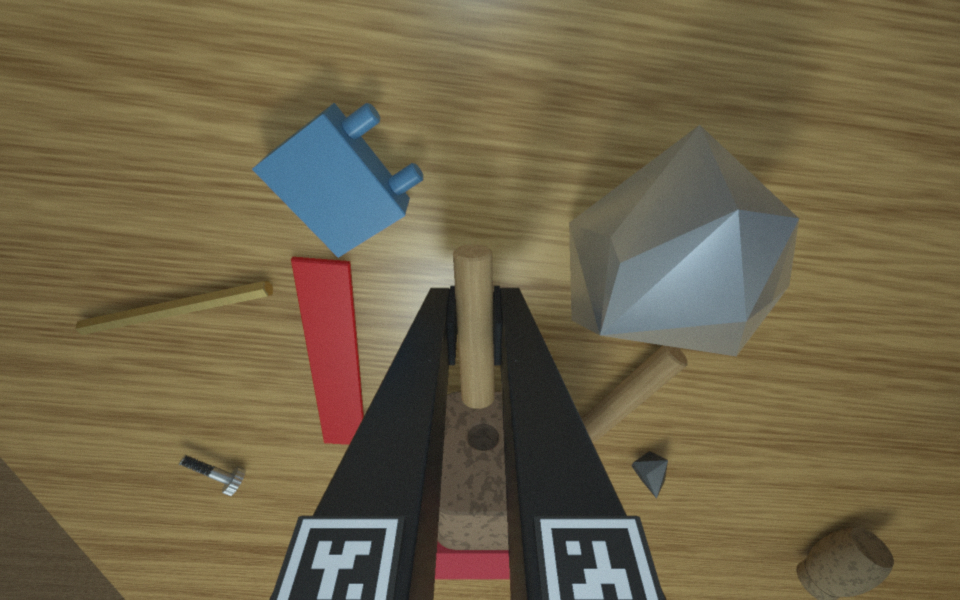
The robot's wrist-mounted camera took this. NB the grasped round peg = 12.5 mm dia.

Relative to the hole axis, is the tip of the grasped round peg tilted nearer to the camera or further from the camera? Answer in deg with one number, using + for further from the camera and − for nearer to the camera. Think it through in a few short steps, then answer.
If it were straight, the grasped round peg would be seen about 40° from end-on
It's seen about 48° from end-on
Its back end leans 48 - 40 = 8° further from the camera, so its tip points nearer to the camera
Answer: -8
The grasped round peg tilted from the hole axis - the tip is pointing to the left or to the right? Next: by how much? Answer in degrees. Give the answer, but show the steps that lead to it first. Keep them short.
Tip at [478, 398]
50 mm back along its center line: [473, 281]
If it were straight, that would be at [477, 292]
The difference has a component of 4.5 px to the left
At about 3.13 px/mm, that's 4.5 / 3.13 = 1.4 mm
Its back end leans asin(1.4 / 50) = 2° that way, so its tip points to the right
Answer: Right, 2°
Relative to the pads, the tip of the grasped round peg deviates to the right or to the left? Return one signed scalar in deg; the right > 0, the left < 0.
2
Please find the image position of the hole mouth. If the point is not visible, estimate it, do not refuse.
[483, 435]
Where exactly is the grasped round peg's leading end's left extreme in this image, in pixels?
[463, 399]
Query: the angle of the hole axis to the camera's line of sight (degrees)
36°
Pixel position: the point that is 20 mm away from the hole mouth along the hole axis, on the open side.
[483, 403]
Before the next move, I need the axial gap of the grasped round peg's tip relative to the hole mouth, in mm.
21.3 mm
